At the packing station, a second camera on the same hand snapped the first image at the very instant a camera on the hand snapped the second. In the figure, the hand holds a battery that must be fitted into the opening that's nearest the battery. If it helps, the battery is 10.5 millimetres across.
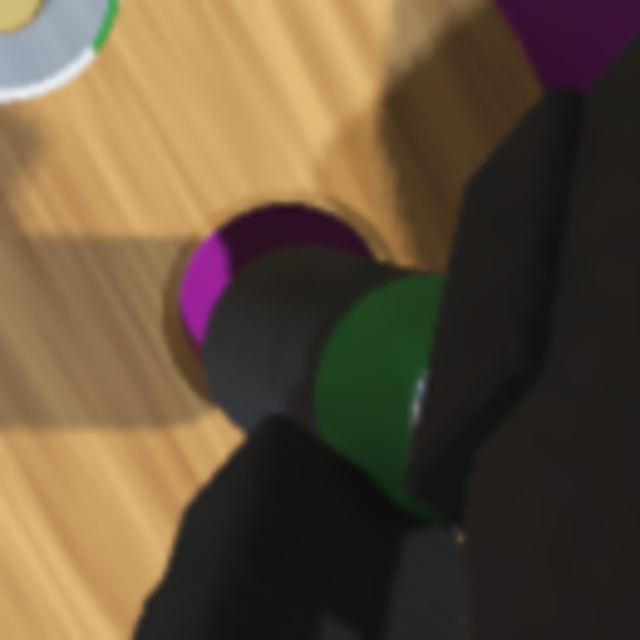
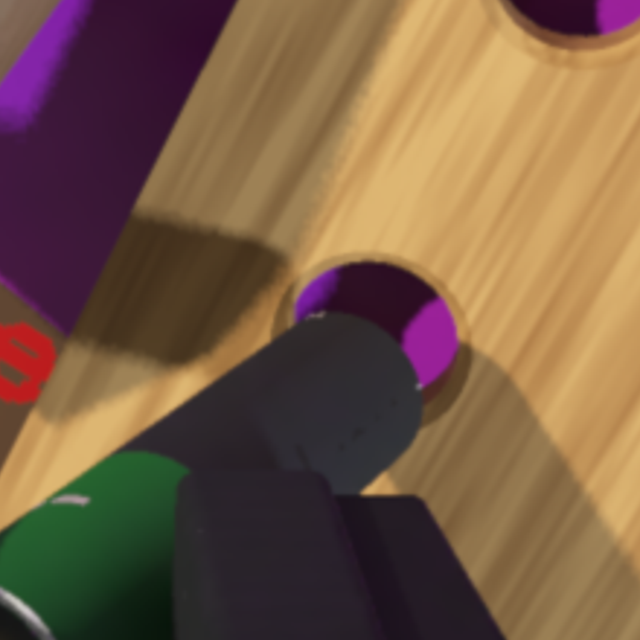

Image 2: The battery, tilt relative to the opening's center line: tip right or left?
Right
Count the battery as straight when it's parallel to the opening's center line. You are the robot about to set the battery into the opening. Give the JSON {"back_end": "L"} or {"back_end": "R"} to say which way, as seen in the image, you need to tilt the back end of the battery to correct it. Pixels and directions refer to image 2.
{"back_end": "R"}
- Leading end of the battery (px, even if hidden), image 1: (298,346)
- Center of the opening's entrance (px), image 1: (283,307)
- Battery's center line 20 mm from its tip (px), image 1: (391,378)
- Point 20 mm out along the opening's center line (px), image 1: (295,430)
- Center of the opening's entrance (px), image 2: (370,346)
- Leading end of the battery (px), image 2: (346,390)
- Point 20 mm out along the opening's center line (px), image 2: (338,468)
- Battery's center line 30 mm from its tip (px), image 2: (119,572)
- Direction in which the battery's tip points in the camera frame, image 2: [0.53, -0.20, 0.82]
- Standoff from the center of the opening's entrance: 0.8 cm
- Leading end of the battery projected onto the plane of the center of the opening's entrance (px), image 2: (359,343)
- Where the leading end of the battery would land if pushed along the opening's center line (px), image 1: (292,297)
